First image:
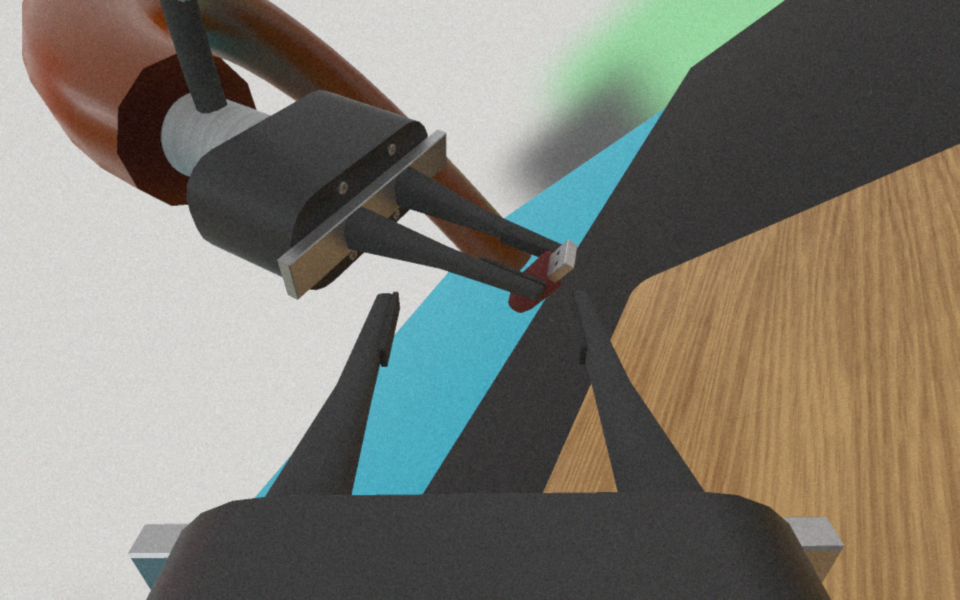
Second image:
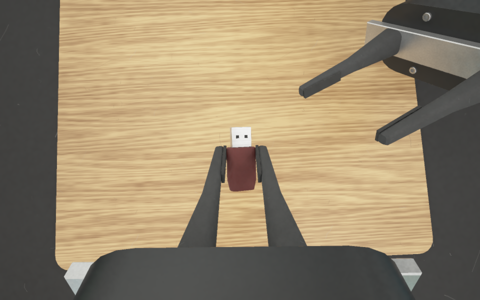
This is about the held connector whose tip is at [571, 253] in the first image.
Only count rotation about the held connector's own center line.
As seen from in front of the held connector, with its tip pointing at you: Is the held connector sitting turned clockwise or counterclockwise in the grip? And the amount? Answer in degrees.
18° counterclockwise
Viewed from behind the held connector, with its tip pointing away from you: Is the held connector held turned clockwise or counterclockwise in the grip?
Clockwise
